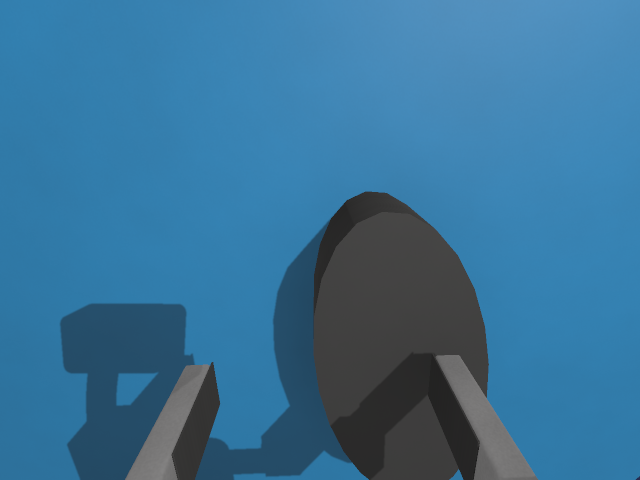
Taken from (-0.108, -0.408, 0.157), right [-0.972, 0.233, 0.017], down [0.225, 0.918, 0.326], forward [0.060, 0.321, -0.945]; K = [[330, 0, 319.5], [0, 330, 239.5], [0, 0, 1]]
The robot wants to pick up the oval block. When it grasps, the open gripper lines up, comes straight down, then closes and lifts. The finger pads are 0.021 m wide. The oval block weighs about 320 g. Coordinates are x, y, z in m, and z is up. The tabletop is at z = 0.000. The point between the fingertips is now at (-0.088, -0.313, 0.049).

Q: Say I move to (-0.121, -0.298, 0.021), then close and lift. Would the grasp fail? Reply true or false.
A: false
